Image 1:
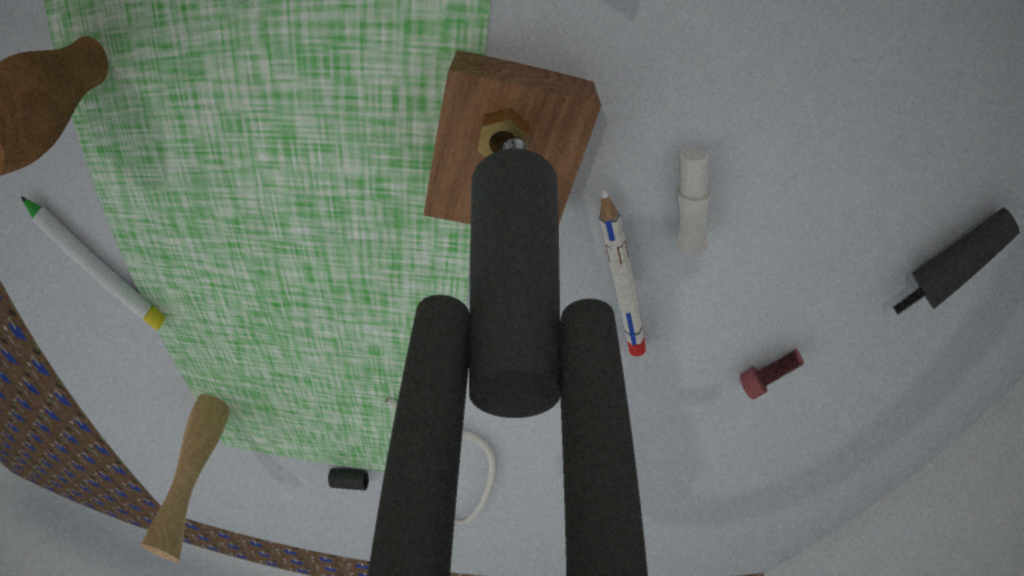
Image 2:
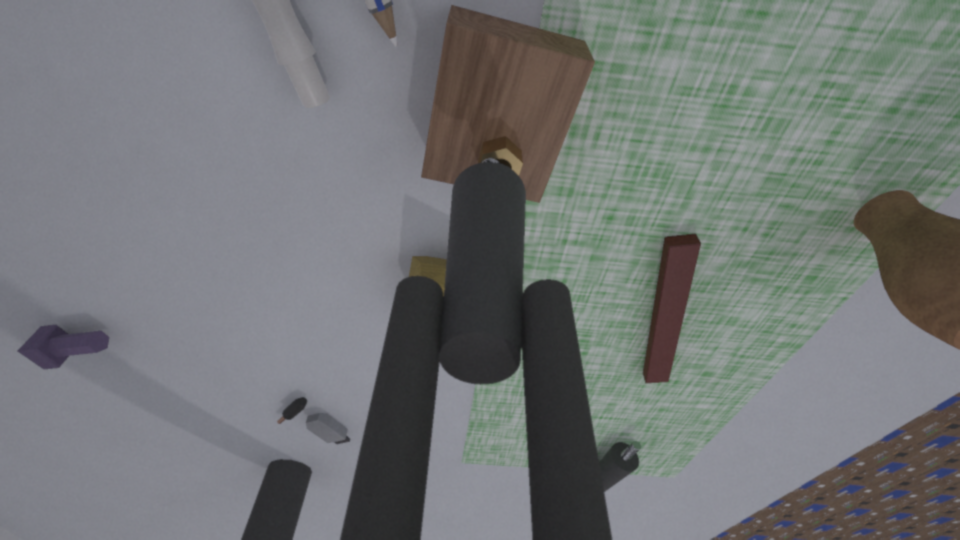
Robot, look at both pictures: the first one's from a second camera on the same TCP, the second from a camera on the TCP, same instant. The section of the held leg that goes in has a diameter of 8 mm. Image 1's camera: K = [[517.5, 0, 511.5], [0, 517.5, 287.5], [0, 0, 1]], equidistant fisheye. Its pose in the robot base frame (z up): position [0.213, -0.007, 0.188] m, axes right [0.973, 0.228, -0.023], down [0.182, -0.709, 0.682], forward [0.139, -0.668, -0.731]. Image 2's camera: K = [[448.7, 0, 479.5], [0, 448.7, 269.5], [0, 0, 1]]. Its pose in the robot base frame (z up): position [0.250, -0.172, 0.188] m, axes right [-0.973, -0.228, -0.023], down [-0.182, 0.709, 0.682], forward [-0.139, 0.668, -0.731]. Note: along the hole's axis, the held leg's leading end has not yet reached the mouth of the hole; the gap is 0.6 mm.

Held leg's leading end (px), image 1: [514, 147]
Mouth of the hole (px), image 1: [503, 143]
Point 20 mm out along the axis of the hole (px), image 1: [500, 173]
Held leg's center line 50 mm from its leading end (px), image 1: [514, 248]
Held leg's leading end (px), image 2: [490, 167]
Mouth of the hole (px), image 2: [499, 169]
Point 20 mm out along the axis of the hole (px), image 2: [500, 198]
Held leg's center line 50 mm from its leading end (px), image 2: [486, 244]
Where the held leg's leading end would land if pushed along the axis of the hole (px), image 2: [490, 166]
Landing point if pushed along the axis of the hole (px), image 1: [514, 147]

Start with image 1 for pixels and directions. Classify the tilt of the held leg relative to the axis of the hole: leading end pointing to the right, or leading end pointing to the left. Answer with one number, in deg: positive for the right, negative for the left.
-1

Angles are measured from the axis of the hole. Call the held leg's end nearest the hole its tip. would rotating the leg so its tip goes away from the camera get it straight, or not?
yes

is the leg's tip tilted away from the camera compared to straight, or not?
no

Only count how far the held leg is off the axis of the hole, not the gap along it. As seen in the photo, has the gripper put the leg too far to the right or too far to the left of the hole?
It has put it too far to the right.

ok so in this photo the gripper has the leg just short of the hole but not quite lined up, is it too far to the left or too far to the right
too far to the right

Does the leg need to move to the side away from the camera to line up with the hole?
No

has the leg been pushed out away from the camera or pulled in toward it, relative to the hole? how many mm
pushed out away from the camera, 1.0 mm

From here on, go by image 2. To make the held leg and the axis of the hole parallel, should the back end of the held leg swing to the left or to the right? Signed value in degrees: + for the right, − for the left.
1

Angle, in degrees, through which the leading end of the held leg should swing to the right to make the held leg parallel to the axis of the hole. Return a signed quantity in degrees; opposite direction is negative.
-1
